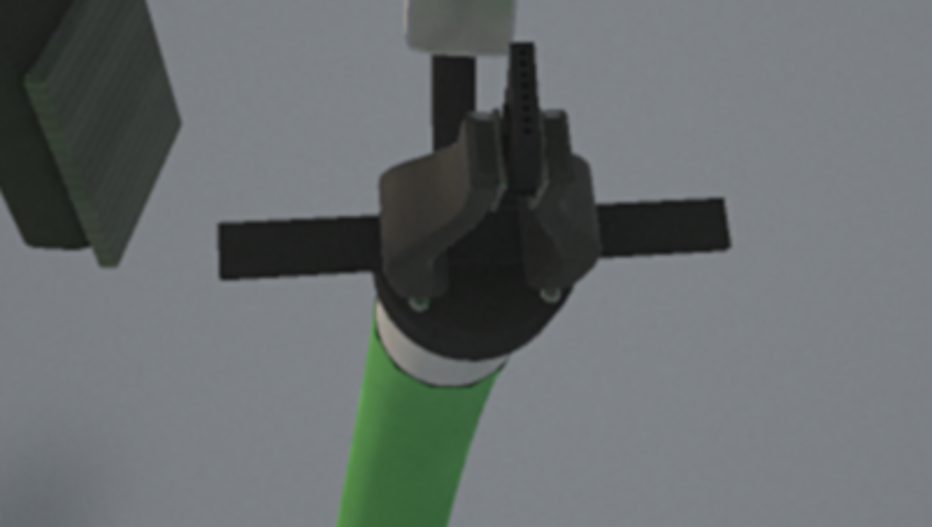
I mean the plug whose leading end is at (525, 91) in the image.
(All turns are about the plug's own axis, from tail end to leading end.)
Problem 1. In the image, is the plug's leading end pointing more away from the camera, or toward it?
Toward
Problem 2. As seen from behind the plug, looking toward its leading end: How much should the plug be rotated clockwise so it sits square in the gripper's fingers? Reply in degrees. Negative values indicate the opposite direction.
3.9
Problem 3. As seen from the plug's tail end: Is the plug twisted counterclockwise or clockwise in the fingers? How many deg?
Counterclockwise, 3.9°
